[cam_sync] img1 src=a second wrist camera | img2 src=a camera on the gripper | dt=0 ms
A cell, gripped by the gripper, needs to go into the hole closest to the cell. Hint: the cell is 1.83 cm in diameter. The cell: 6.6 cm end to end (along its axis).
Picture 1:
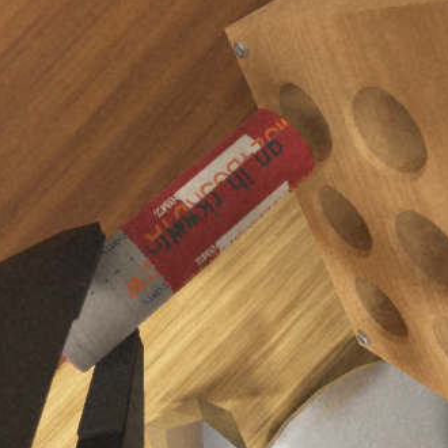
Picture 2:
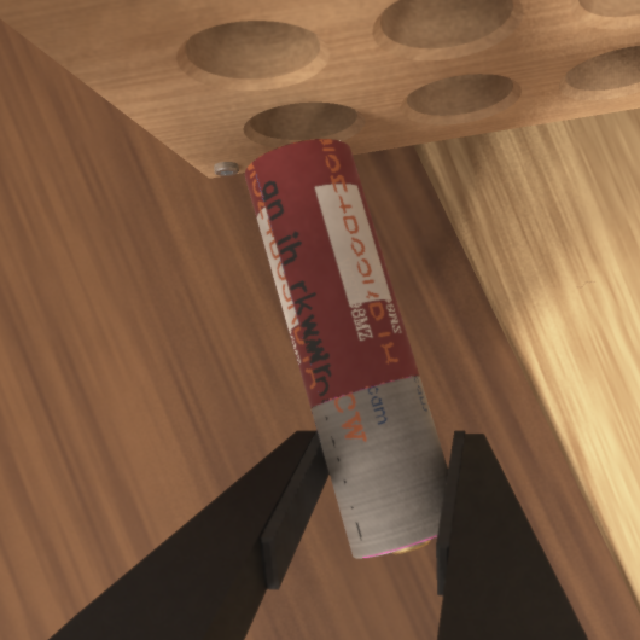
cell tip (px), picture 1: [285, 140]
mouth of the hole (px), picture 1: [300, 121]
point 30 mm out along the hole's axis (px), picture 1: [194, 187]
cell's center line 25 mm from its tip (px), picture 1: [201, 213]
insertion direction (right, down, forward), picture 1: [0.84, -0.51, 0.20]
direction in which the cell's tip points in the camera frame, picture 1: [0.76, -0.64, 0.14]
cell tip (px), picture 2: [298, 161]
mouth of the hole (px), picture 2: [305, 127]
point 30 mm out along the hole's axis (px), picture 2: [325, 292]
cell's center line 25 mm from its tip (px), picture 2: [339, 301]
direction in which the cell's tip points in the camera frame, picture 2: [-0.30, -0.95, 0.13]
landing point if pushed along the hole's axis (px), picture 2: [292, 114]
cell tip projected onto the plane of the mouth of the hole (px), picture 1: [315, 122]
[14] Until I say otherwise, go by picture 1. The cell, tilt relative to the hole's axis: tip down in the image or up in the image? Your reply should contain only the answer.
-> up
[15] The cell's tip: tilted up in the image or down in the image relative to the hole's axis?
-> up
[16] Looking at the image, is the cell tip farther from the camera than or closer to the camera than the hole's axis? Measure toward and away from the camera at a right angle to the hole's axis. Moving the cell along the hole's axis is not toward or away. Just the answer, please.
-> closer
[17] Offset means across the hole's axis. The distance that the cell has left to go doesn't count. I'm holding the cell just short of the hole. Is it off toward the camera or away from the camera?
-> It's off toward the camera.
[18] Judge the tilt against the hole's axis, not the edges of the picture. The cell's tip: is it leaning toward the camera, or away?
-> toward
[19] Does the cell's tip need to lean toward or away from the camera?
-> It needs to lean away from the camera.
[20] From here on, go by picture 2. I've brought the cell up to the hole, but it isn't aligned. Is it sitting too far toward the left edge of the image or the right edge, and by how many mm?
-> The left edge, 1.9 mm
